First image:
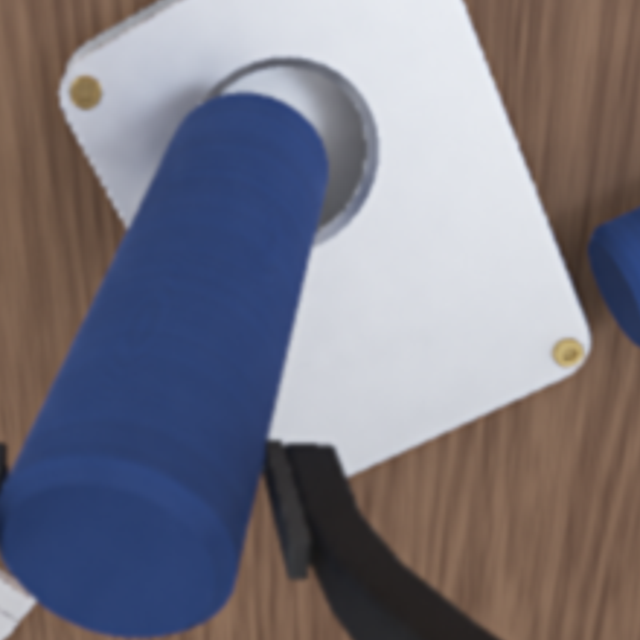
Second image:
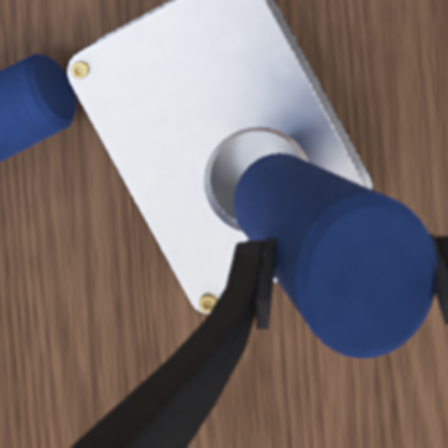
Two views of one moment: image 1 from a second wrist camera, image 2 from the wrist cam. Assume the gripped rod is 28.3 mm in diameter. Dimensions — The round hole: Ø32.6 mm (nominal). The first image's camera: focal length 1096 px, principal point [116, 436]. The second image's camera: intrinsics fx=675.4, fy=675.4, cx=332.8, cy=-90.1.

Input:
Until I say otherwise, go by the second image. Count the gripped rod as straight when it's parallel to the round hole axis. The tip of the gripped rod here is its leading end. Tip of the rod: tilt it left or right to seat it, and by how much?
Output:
Right by 11°
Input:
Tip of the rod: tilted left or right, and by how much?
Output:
Left by 11°
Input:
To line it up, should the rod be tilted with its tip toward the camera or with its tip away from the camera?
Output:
Tilt it 17° with its tip toward the camera.
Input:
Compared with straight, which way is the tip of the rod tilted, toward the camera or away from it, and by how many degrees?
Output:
Away from the camera, 17°
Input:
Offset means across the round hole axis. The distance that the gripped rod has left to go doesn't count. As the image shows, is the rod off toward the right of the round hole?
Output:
Yes
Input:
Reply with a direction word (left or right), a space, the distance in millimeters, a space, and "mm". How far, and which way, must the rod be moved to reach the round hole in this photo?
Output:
left 7 mm
